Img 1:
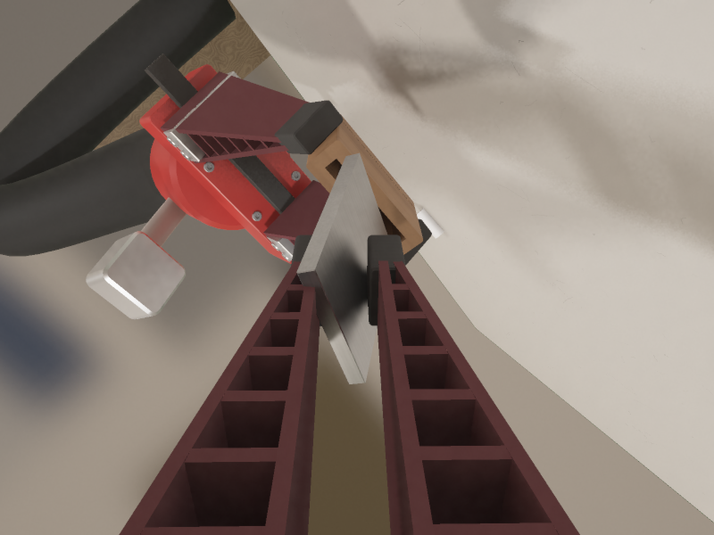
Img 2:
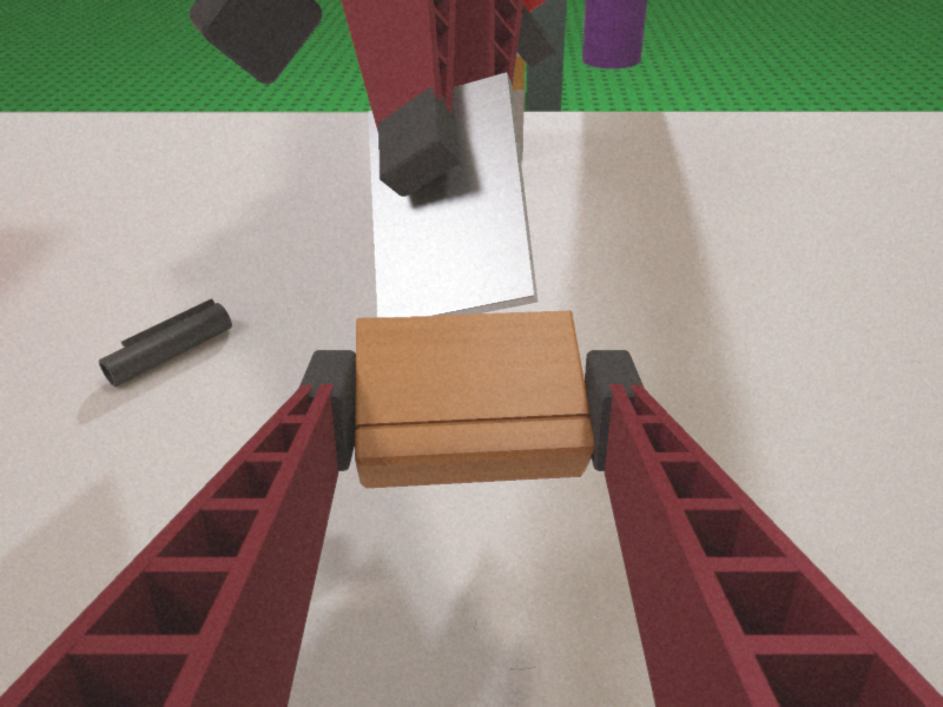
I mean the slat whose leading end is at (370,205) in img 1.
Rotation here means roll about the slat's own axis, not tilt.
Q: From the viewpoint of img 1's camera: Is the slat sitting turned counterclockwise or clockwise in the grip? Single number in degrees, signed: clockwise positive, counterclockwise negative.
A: -18.6
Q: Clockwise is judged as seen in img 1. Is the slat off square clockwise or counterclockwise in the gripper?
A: Counterclockwise
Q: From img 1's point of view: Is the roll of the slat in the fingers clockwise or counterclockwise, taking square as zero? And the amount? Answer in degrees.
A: Counterclockwise, 18.6 deg
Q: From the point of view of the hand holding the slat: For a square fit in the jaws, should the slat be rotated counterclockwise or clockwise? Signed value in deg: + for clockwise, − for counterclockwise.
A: 18.6
